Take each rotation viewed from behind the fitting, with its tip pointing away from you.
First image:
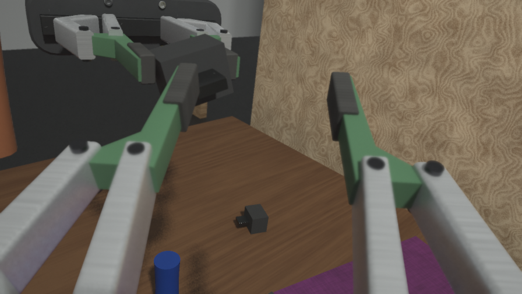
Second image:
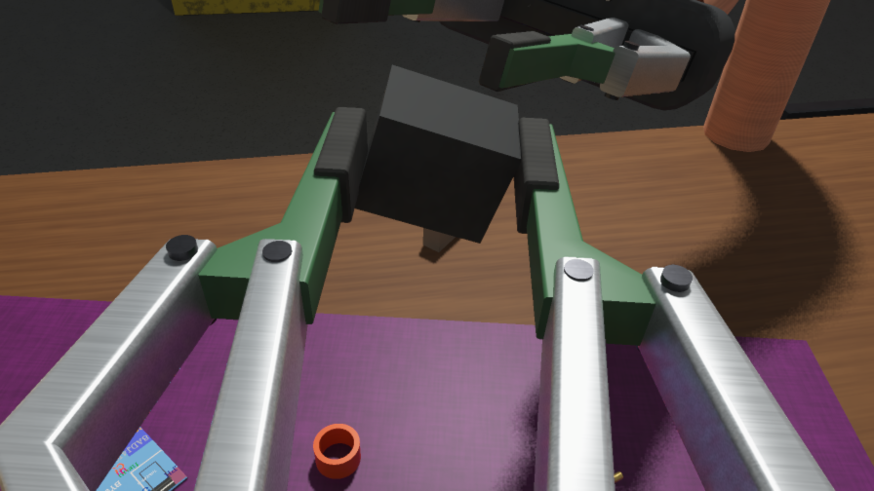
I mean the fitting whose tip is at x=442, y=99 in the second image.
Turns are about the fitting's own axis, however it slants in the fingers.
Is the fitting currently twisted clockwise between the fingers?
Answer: yes
